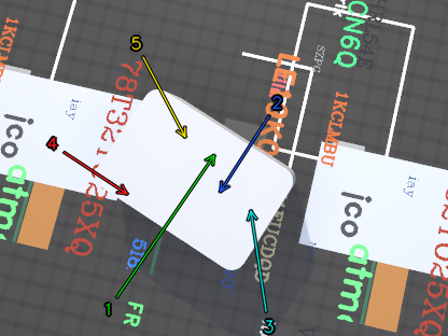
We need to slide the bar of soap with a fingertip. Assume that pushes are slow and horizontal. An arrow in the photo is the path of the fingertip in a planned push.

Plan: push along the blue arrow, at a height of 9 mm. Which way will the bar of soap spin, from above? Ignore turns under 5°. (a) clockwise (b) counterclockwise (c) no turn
a
